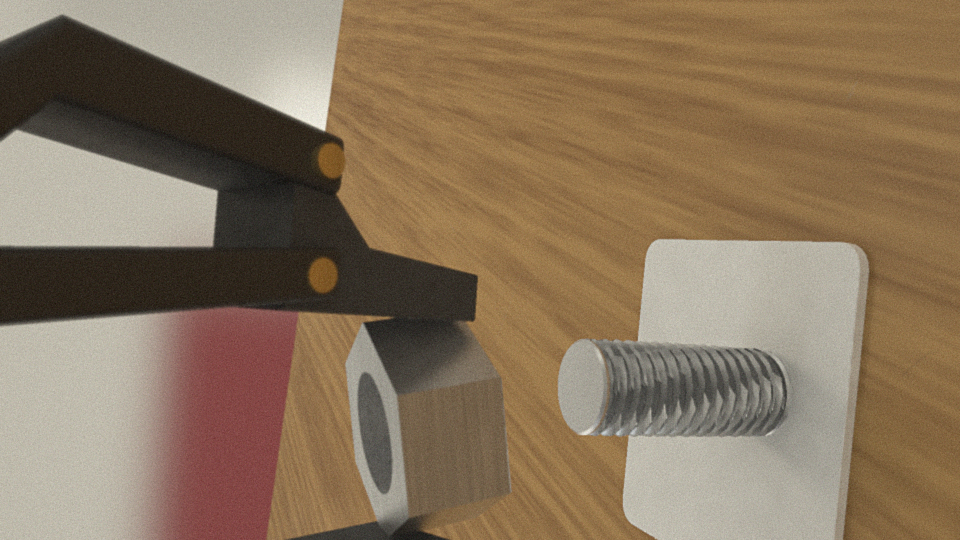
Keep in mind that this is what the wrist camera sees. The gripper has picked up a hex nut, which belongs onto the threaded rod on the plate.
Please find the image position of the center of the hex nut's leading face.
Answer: [468, 414]

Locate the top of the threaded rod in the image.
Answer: [579, 386]

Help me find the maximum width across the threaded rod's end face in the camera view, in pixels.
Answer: 91 px

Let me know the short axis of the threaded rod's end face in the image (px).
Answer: 45 px

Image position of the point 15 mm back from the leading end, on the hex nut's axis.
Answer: [385, 430]

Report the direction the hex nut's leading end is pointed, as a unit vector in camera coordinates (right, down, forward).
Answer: [0.92, -0.11, 0.38]

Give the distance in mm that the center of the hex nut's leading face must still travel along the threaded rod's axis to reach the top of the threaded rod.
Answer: 28.9 mm

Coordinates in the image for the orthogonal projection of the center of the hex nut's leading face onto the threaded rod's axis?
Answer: [445, 382]

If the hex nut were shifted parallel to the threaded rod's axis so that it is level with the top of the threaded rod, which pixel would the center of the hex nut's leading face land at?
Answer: [611, 416]

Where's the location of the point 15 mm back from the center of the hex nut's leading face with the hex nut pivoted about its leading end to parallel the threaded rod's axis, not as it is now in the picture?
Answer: [385, 412]

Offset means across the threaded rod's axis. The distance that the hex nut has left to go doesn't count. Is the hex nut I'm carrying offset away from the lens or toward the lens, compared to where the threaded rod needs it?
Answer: It's offset toward the lens.

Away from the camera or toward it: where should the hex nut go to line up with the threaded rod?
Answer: Away from it

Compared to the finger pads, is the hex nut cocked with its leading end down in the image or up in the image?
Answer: up

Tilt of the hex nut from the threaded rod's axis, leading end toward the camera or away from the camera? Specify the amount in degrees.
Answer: toward, 2°

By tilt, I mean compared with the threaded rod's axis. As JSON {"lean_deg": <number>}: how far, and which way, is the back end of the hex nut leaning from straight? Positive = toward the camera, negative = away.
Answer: {"lean_deg": -2}
